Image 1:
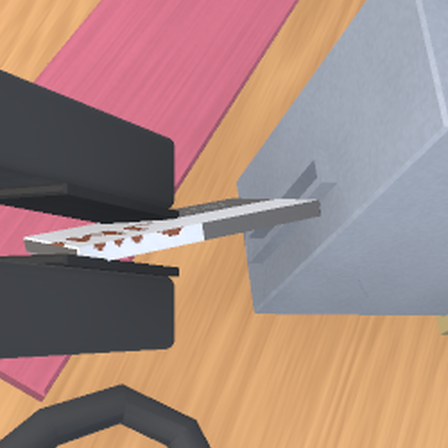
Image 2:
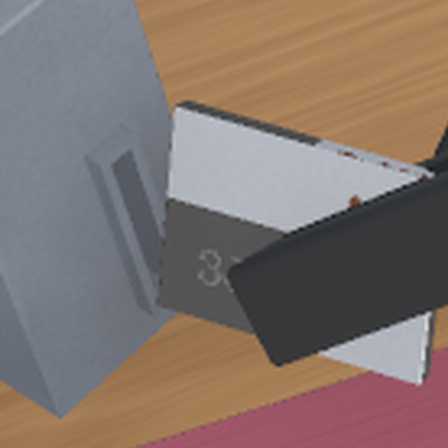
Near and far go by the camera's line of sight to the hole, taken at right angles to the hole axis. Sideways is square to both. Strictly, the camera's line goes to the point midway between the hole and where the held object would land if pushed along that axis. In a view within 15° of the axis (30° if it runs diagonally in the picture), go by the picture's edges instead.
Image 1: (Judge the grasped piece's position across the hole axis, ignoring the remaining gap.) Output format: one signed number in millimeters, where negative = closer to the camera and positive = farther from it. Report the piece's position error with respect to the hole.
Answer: -4.9
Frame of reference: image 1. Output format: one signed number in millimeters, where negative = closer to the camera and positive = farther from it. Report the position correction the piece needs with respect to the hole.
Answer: 4.9
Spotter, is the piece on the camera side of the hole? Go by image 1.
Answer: Yes
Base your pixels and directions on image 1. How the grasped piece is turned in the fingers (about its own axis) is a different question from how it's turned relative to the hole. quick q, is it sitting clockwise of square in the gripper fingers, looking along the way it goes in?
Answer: yes
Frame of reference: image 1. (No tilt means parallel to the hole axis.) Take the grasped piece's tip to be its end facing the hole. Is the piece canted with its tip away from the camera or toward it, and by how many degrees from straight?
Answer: Tip away from the camera, 7°
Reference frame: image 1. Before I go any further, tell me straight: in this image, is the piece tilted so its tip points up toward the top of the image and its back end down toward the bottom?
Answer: Yes
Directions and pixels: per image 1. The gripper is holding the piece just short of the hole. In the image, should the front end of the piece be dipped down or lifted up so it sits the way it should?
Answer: down
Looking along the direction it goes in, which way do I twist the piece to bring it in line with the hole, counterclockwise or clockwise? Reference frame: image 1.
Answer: Twist it 28° counterclockwise.
